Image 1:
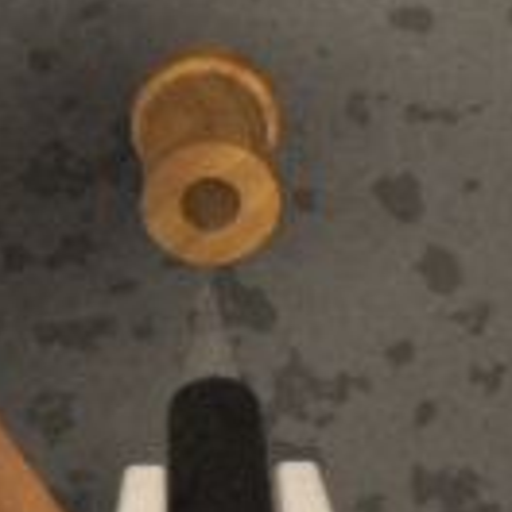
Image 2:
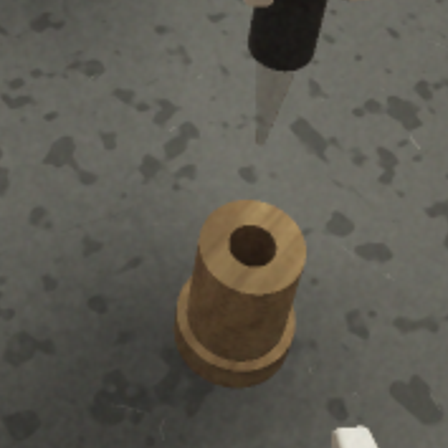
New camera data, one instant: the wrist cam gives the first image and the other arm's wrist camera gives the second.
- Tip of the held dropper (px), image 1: [207, 288]
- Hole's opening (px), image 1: [210, 204]
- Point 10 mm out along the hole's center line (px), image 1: [213, 238]
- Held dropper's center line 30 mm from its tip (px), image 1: [215, 439]
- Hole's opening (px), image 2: [252, 245]
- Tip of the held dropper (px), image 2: [260, 141]
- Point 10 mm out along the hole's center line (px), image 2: [259, 216]
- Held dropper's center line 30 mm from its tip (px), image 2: [284, 29]
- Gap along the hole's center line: 28.4 mm
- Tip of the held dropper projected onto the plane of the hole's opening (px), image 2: [240, 229]
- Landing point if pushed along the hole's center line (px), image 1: [199, 182]

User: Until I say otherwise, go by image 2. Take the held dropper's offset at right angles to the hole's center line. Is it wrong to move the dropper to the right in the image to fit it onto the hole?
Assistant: No

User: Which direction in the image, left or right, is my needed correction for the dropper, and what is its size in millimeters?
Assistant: Right, 2.9 mm

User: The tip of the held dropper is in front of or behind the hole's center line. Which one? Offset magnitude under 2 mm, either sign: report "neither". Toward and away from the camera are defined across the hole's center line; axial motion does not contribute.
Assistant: Behind

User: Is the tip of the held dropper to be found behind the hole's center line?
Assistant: Yes

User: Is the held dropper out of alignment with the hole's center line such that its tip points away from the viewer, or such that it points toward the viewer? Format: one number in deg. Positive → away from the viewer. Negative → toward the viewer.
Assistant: 0

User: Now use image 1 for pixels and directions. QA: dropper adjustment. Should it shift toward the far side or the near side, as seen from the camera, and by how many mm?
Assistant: Far side, 3.7 mm

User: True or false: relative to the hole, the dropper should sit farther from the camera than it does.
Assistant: True
